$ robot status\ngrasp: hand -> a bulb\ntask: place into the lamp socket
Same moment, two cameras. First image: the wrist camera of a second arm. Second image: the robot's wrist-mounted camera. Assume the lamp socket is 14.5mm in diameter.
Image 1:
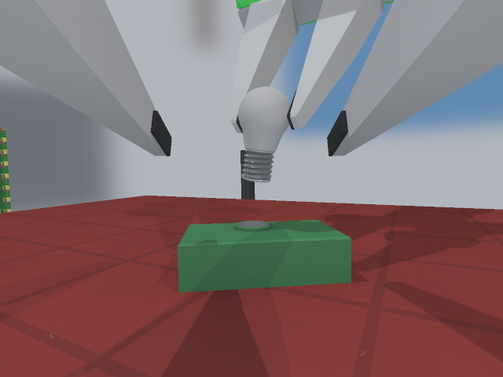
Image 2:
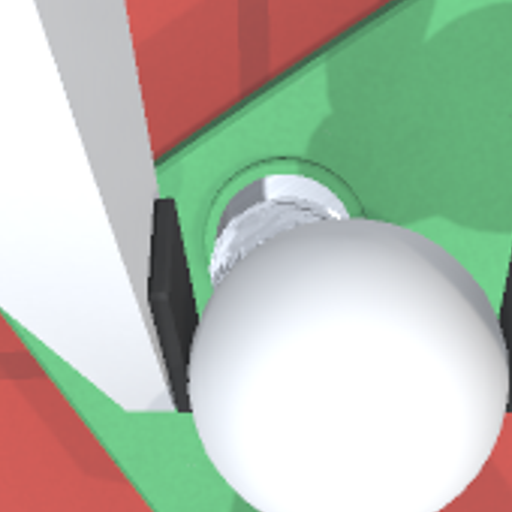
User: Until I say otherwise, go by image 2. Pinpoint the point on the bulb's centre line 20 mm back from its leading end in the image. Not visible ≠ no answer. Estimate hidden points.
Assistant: [326, 338]

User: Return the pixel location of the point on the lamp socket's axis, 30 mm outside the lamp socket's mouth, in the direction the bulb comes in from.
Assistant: [269, 313]

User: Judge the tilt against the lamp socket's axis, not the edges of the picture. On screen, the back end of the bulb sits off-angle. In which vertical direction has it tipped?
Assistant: Down

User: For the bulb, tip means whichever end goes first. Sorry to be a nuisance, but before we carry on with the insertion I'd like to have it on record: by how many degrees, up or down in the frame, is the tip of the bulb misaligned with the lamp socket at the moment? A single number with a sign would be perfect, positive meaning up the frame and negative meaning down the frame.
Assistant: +3°

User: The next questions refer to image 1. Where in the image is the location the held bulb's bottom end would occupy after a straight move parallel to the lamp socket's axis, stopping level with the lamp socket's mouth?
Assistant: [256, 223]

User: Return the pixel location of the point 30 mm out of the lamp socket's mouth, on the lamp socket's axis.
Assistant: [252, 157]

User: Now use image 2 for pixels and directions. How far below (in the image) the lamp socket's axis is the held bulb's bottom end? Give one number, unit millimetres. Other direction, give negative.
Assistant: -1.7

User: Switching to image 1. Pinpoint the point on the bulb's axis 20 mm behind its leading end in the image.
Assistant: [262, 134]

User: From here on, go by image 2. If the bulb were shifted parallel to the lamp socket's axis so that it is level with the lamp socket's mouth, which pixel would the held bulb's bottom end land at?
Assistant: [293, 226]

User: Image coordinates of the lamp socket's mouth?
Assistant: [285, 242]

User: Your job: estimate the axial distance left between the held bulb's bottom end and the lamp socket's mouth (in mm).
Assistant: 20.2 mm

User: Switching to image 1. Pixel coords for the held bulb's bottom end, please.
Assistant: [256, 179]

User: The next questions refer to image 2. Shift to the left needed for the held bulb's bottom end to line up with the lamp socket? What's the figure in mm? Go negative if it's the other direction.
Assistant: 0.9

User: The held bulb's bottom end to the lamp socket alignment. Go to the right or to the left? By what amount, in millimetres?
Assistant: left, 0.9 mm

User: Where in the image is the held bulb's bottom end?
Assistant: [285, 268]

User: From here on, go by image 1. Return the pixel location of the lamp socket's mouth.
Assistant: [253, 223]

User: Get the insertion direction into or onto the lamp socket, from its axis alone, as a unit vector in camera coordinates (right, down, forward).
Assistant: [0.02, 1.00, 0.06]

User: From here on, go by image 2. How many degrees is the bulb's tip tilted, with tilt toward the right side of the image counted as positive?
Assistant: -11°

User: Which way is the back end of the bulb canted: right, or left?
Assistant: It's canted right.
